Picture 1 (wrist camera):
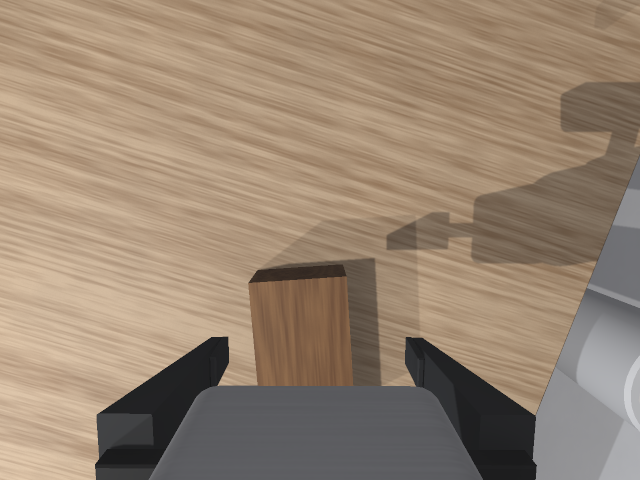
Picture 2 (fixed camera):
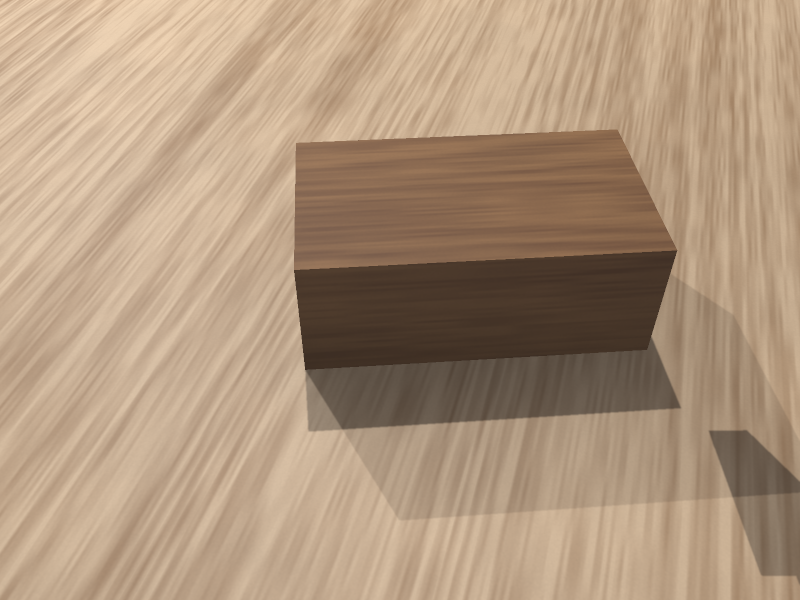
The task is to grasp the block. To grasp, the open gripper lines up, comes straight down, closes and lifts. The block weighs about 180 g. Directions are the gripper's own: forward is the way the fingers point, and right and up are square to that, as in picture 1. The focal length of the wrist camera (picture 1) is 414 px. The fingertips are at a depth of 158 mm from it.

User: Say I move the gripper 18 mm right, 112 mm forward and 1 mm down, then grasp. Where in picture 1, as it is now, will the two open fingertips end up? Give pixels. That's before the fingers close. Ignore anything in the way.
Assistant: (294, 283) and (397, 284)

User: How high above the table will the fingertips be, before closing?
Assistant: 46 mm

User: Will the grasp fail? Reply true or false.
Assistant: true
